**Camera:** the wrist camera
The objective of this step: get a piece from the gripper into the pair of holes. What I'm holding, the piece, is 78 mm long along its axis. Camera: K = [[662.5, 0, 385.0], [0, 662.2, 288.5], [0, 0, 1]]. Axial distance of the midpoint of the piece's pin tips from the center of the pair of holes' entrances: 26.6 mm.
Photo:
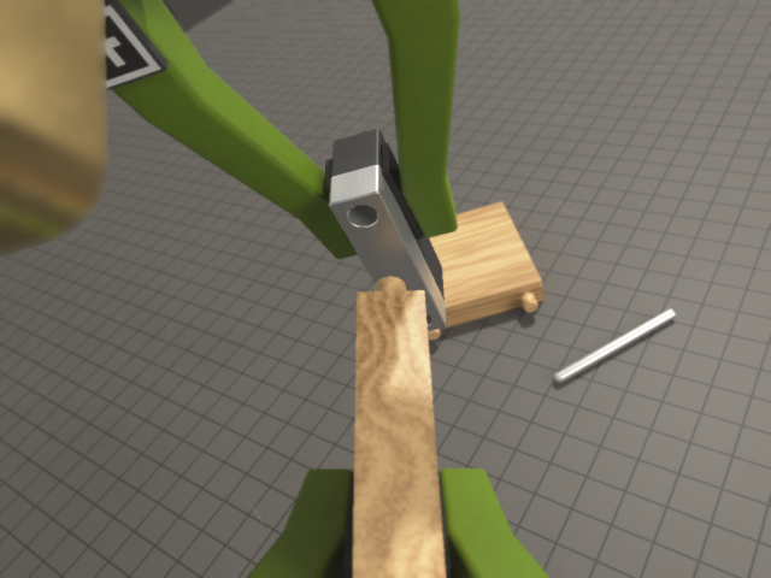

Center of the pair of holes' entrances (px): x=394, y=273
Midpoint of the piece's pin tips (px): x=391, y=348
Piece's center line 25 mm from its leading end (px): x=393, y=440
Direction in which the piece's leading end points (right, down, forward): [-0.02, -0.75, 0.66]
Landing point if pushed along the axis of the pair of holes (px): x=390, y=266
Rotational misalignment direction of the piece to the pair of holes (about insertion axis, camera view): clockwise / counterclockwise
clockwise
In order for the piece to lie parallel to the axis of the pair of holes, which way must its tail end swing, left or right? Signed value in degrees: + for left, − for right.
1
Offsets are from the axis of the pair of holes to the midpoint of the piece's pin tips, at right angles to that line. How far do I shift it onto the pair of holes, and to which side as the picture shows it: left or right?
0.9 mm to the right
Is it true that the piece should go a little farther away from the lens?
Yes
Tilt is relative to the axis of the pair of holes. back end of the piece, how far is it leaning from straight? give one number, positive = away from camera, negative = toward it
-3°
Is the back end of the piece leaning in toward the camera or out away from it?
toward
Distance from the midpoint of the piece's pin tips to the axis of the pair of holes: 3.4 mm
